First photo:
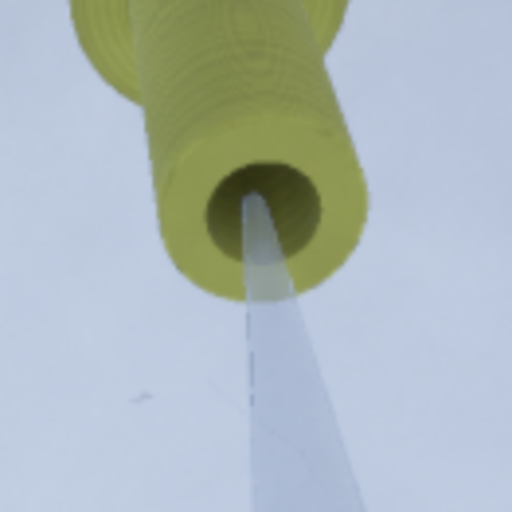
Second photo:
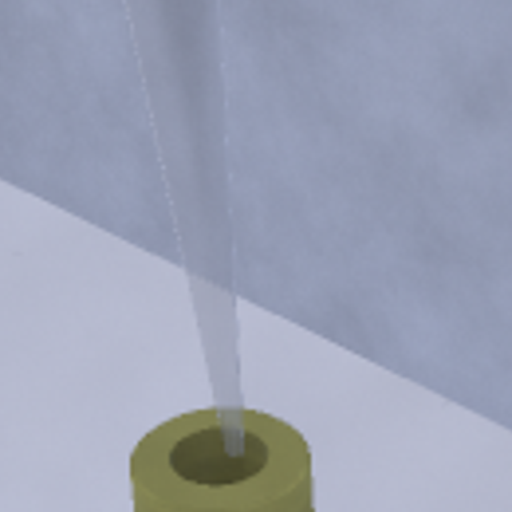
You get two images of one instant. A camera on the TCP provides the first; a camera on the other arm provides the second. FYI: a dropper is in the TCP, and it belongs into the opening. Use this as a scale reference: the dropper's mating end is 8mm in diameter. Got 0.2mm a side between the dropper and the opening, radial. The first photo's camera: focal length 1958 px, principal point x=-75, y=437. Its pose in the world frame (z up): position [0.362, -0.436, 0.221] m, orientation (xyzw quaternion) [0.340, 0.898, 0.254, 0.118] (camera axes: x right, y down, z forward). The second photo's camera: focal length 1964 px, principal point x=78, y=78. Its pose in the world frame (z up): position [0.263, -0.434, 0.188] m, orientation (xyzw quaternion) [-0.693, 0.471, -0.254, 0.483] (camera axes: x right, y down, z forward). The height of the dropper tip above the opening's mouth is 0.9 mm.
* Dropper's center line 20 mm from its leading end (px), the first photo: x=282, y=367
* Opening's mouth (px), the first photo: x=263, y=214
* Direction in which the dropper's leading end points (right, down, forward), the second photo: [0.15, 0.94, 0.31]
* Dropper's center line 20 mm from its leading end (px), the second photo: x=204, y=233
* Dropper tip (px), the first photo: x=253, y=202
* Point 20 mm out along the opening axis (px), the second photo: x=200, y=249
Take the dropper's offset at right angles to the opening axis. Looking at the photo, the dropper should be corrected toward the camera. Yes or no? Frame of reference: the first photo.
No
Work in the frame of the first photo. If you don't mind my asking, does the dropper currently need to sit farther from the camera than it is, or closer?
farther
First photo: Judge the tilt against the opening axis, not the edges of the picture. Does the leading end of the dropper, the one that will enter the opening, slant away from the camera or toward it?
toward
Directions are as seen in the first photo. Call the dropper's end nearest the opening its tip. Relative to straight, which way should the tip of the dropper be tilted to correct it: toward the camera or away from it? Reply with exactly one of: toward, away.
away
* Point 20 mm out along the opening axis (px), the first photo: x=296, y=349
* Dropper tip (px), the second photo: x=235, y=451
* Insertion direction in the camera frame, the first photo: [0.04, -0.54, 0.84]
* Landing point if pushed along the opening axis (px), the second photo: x=235, y=460
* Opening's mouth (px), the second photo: x=219, y=455
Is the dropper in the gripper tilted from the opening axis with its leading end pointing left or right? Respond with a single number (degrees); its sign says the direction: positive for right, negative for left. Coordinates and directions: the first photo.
2
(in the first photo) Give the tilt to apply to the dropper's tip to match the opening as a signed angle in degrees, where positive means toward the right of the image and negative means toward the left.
-2°
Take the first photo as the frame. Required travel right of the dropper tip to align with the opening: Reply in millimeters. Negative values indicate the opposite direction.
0
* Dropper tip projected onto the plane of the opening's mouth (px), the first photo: x=252, y=197
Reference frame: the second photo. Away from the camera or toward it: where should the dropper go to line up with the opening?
Away from it
